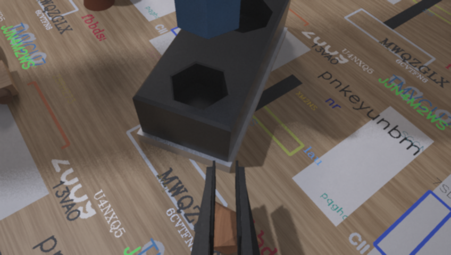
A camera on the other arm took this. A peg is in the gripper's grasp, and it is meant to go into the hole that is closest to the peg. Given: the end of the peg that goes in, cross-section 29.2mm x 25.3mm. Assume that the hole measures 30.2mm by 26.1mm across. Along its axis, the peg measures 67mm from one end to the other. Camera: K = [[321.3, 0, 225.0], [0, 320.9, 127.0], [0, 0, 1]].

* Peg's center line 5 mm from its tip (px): (208, 9)
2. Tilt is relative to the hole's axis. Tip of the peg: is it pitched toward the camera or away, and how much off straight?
Toward, 3°
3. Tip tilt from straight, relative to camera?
3° toward the camera.
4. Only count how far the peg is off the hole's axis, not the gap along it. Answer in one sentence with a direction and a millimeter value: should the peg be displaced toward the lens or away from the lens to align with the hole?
It should be displaced 10 mm toward the lens.
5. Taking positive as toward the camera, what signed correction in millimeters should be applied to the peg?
+10 mm
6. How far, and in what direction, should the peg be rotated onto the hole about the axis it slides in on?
9 degrees counterclockwise
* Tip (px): (208, 19)
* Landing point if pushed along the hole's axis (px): (208, 69)
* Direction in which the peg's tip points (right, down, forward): [-0.02, 0.59, 0.80]
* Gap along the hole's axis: 30 mm
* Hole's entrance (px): (199, 84)
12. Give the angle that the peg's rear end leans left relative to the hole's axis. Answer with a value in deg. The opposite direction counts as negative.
+1
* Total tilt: 3 degrees
